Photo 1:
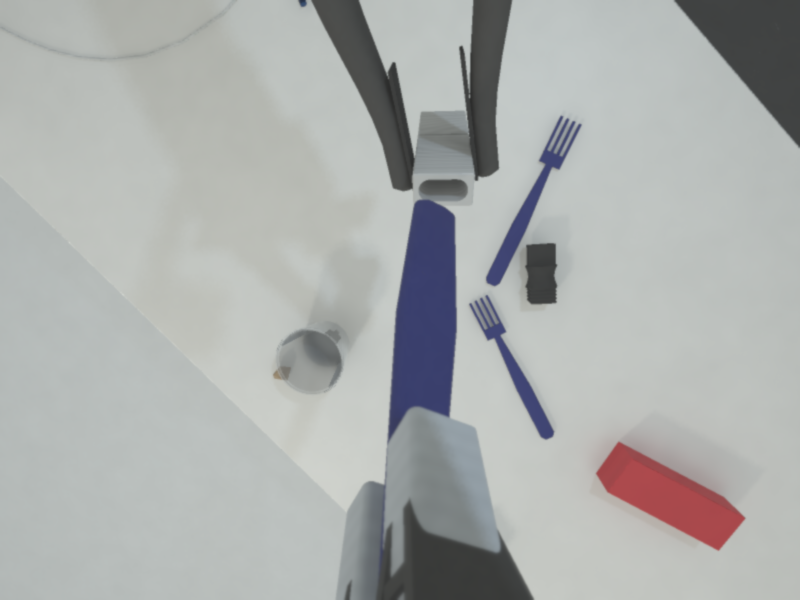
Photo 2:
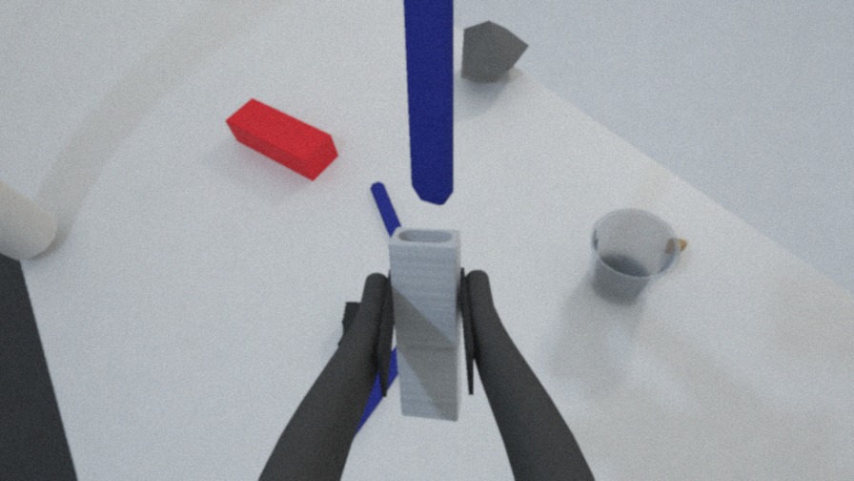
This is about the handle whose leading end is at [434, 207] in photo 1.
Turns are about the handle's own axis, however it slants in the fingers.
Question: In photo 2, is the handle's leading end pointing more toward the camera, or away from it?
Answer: Away
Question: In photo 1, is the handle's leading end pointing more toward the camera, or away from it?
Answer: Away
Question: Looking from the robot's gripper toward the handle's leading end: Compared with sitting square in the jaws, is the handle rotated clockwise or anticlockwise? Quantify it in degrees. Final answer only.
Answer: 0 deg
